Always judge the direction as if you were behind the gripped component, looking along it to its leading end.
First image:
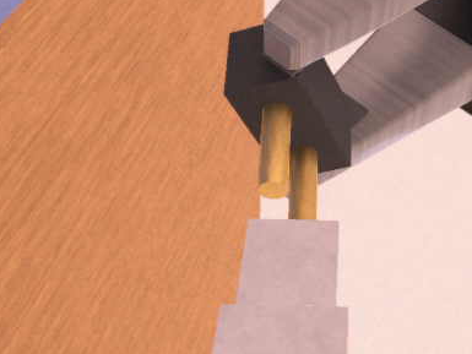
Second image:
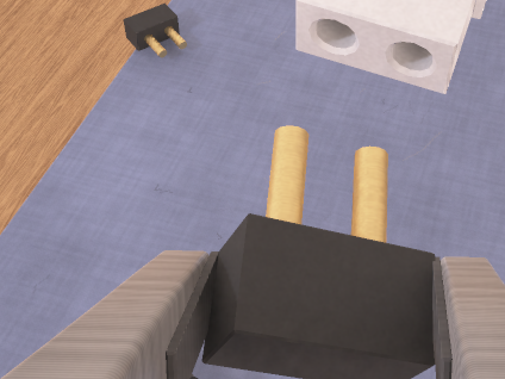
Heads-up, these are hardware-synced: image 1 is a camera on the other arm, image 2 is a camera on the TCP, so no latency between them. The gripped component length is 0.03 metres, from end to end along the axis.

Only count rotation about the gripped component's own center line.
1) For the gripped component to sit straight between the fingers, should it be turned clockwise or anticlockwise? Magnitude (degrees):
25° anticlockwise

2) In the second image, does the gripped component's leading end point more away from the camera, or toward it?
away
